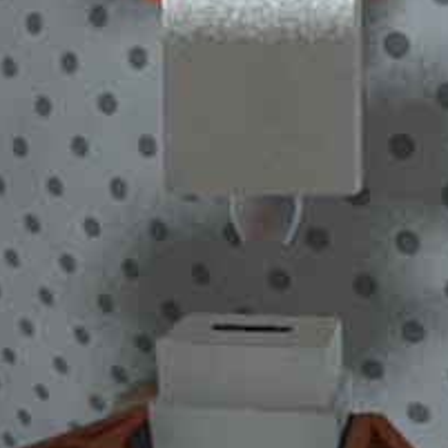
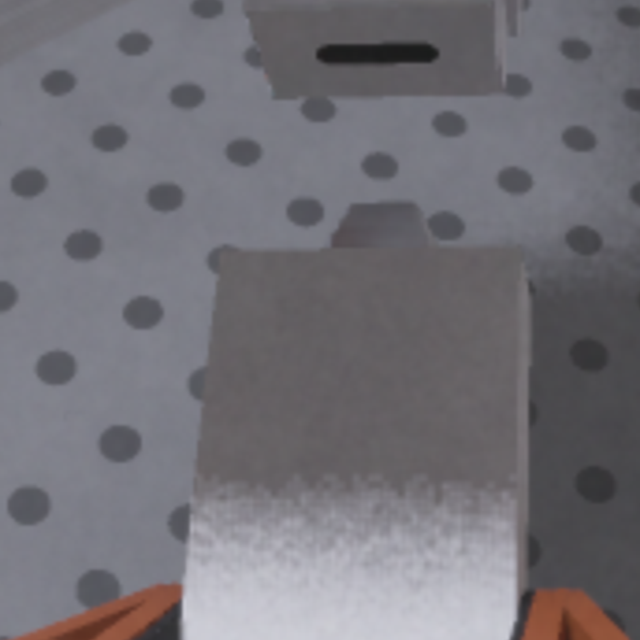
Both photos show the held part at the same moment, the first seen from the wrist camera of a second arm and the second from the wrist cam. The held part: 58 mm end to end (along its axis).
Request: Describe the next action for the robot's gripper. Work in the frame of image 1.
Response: Swing the held part's back end 3° toward the camera, pivoting on its leading end. Move the held part 3 mm left and 11 mm toward the camera. Then slide it straight in.
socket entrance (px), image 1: (251, 328)
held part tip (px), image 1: (266, 242)
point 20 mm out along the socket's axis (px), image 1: (245, 195)
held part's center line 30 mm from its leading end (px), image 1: (263, 54)
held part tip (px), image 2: (383, 206)
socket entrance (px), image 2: (376, 54)
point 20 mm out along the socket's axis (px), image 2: (358, 222)
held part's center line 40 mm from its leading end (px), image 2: (360, 582)
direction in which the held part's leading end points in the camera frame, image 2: [-0.01, -0.88, 0.48]
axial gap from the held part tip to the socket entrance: 11 mm
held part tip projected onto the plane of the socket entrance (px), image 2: (391, 120)
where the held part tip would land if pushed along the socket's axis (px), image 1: (268, 308)
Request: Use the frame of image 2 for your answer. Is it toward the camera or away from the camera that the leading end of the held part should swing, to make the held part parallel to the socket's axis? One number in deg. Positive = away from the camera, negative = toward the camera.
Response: 3
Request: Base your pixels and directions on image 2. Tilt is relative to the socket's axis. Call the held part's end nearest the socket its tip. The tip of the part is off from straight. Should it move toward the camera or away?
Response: away
